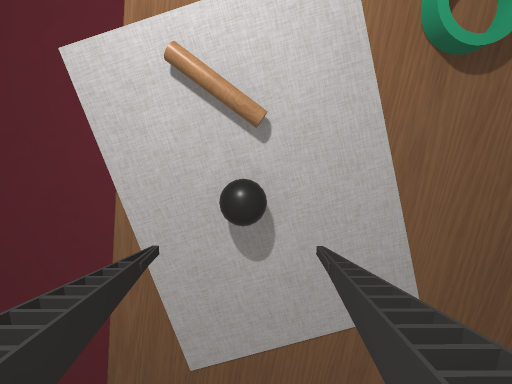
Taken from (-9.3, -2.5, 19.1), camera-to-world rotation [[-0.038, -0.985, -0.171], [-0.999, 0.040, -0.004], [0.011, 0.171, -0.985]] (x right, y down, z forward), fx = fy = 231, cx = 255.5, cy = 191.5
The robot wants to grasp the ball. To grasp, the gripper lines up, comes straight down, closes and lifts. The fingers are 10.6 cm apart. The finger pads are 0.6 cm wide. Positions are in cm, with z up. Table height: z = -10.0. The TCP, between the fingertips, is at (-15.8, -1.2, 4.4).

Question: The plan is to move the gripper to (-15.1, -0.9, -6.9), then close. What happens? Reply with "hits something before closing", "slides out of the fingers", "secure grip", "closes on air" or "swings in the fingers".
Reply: secure grip

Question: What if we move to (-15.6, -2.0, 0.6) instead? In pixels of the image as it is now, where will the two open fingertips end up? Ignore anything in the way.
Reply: (187, 228) and (313, 228)

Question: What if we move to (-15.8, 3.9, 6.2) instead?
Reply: (62, 265) and (240, 265)

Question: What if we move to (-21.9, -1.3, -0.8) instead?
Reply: (190, 287) and (302, 287)

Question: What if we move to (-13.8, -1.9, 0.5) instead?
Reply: (184, 206) and (312, 207)

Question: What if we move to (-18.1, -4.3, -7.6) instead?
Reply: (227, 224) and (315, 225)

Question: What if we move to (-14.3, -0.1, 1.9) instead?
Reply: (155, 219) and (292, 219)

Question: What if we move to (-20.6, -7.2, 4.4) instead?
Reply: (251, 310) and (399, 310)
